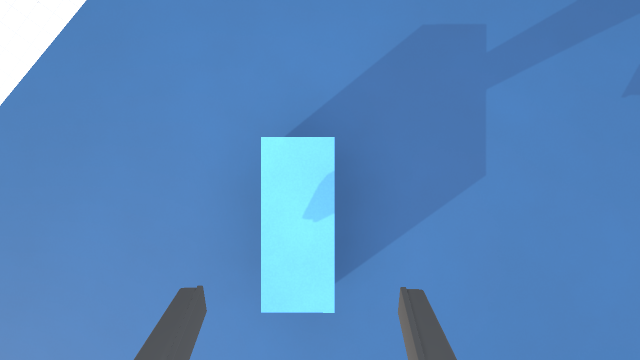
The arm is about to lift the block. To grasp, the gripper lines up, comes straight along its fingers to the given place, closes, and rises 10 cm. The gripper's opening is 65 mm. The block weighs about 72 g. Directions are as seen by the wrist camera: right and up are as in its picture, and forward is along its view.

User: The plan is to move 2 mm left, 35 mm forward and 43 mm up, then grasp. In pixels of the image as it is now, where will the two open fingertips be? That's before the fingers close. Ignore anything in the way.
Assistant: (222, 172) and (377, 173)

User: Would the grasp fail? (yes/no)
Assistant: no

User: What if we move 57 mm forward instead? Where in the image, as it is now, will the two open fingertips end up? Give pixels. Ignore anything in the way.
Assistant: (238, 263) and (375, 264)

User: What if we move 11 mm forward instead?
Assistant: (213, 289) and (392, 290)

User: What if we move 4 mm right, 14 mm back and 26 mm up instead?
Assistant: (206, 225) and (421, 226)

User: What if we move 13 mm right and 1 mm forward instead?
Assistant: (244, 297) and (436, 298)

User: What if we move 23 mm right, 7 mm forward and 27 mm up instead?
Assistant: (276, 214) and (460, 215)

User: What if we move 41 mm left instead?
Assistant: (83, 298) and (275, 299)
